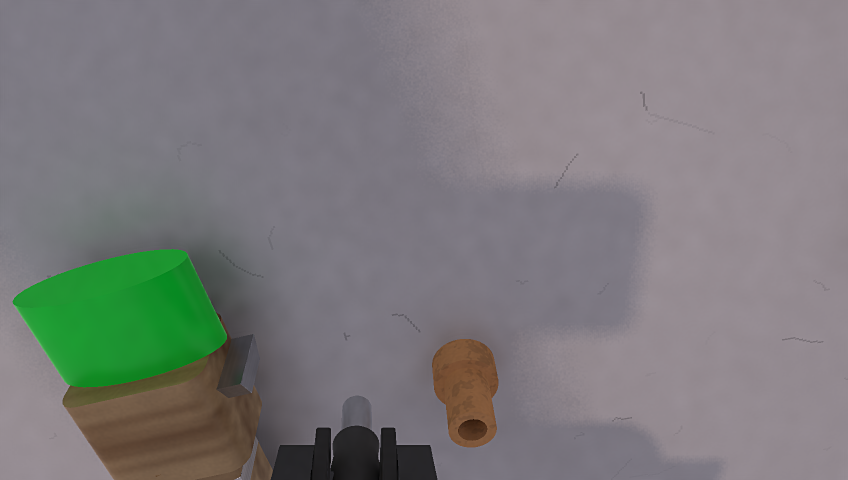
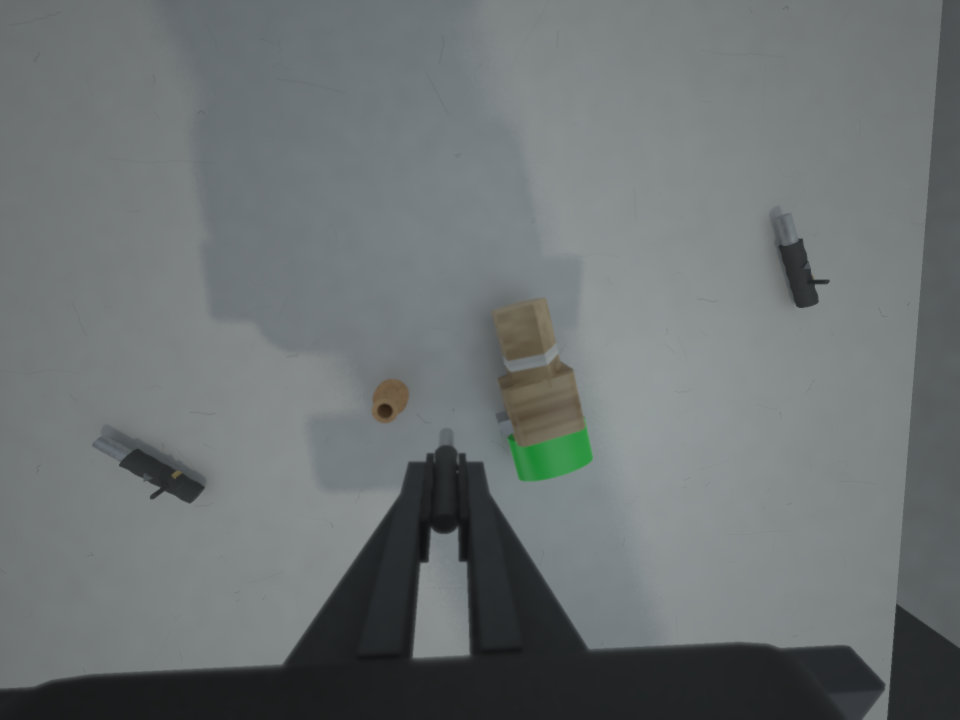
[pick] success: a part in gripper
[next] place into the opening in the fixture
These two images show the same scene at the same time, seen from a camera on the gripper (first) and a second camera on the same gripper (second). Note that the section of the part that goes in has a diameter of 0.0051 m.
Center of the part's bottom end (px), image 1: [357, 407]
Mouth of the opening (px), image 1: [472, 430]
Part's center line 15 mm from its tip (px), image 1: [355, 459]
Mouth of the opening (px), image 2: [384, 411]
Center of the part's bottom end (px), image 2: [446, 433]
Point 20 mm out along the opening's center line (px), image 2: [373, 435]
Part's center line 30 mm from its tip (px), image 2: [445, 498]
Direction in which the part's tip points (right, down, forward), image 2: [-0.07, -0.40, 0.91]
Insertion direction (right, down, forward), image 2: [-0.10, -0.21, 0.97]
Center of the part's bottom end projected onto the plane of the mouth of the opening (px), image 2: [446, 430]
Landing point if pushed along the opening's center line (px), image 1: [357, 398]
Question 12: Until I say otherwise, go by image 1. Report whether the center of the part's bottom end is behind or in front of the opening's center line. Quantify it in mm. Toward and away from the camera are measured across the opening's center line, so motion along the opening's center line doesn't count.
In front, 9.4 mm
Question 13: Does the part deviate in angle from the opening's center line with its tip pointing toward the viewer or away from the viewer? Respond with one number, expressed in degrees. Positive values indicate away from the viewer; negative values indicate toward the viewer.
11
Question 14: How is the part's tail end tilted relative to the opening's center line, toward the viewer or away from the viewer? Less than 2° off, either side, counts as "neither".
Toward
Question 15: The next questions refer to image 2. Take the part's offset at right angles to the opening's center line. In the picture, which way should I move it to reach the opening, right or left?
left
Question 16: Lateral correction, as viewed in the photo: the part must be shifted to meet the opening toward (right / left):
Left
